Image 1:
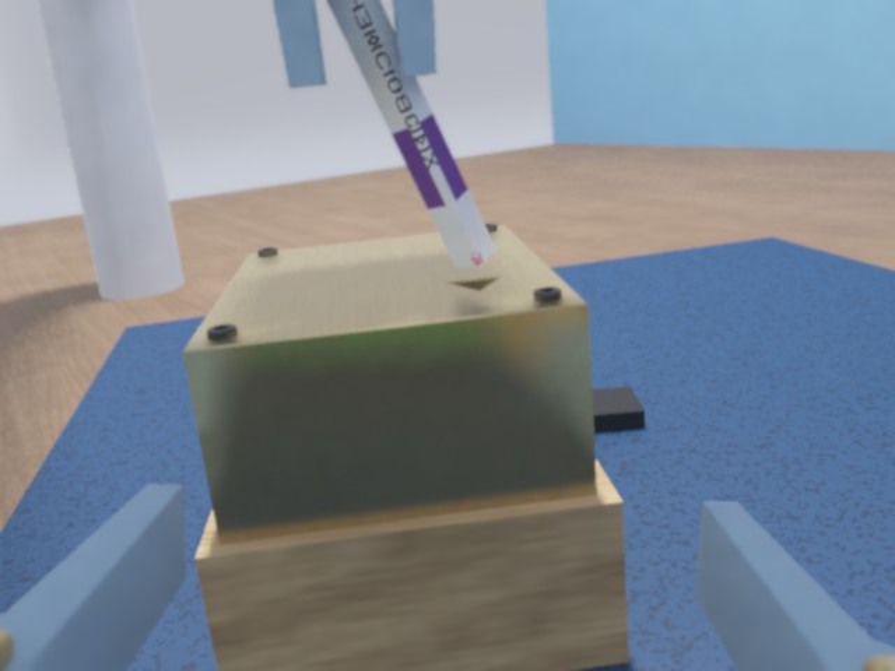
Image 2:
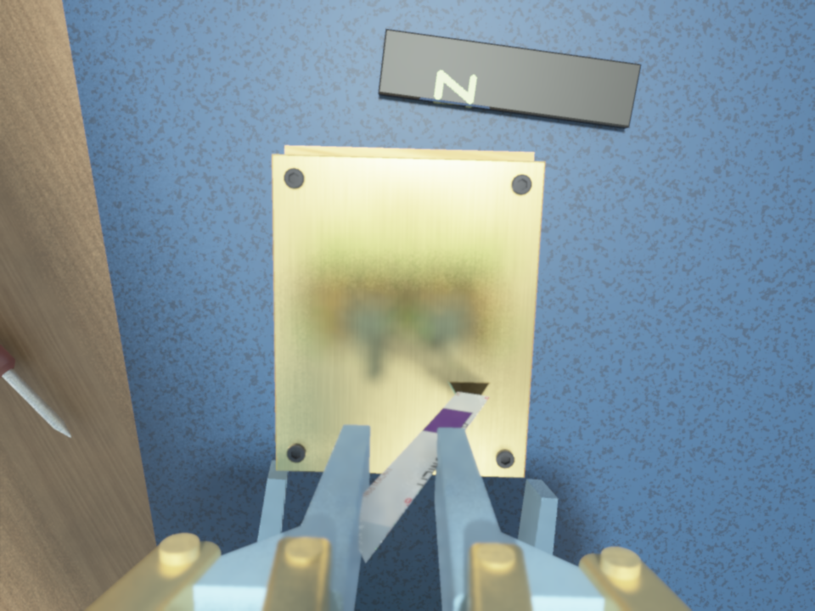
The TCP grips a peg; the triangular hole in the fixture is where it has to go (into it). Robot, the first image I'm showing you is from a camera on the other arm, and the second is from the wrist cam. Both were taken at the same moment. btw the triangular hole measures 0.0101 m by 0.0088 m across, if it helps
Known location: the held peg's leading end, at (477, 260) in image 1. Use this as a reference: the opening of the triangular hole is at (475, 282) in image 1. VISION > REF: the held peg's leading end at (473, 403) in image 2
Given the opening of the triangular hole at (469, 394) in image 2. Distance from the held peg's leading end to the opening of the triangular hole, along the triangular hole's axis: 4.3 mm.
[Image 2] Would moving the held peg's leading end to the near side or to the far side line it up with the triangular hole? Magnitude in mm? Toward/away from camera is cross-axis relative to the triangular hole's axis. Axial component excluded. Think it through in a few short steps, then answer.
Image 2: tip at (473, 403), triangular hole at (469, 394)
Image 1: tip at (477, 260), triangular hole at (475, 282)
Let g be the gap along the axis, d the offset away from image 2's camera, and s the offset to the right in image 2
s ≈ 0.4 mm
In image 2 it looks 2.4 mm out along the axis: 0.34 g + 0.94 d = 2.4
In image 1 it looks 4.0 mm out along the axis: 0.97 g - 0.21 d + 0.09 s = 4.0
Solving: g = 4.3 mm, d = 1.0 mm
Answer: near side, 1.0 mm

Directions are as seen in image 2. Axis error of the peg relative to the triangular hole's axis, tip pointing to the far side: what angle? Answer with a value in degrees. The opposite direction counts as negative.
+6

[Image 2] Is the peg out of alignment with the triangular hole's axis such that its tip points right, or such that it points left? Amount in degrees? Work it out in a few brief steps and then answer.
Tip at (473, 403)
50 mm back along its center line: (400, 493)
If it were straight, that would be at (500, 503)
The difference has a component of 95.3 px left
At about 5.75 px/mm, that's 95.3 / 5.75 = 16.6 mm
Its back end leans asin(16.6 / 50) = 19° that way, so its tip points right
Answer: right, 19°

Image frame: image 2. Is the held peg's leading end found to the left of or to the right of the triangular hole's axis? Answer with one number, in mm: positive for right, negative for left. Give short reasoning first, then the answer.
Tip at (473, 403), triangular hole at (469, 394)
Gap along the axis ≈ 4.3 mm
Pushed straight in, it lands at (471, 397)
Its miss has a component of 1.5 px right
Scale that way ≈ 3.95 px/mm
Offset = 1.5 / 3.95 = 0.4 mm
Answer: +0.4
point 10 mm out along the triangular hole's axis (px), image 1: (470, 229)
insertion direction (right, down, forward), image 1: [0.09, 0.95, 0.29]
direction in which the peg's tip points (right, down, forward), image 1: [0.43, 0.85, 0.30]
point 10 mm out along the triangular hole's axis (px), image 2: (472, 408)
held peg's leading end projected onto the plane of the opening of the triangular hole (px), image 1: (479, 283)
